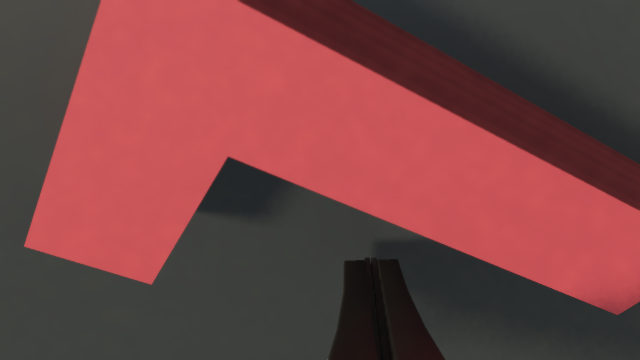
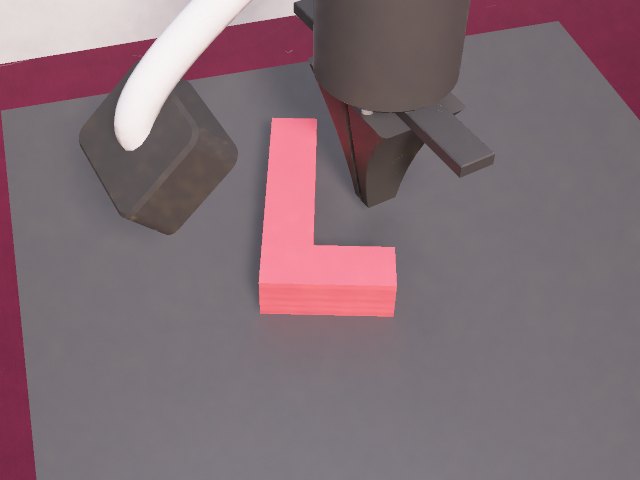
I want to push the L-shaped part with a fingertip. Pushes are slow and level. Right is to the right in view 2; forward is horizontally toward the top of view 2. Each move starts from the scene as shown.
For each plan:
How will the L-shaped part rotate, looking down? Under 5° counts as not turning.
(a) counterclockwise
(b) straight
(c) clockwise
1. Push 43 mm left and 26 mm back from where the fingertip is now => a
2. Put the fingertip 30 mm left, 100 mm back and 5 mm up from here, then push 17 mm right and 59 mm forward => a
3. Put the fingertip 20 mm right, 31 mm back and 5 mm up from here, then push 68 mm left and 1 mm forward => c
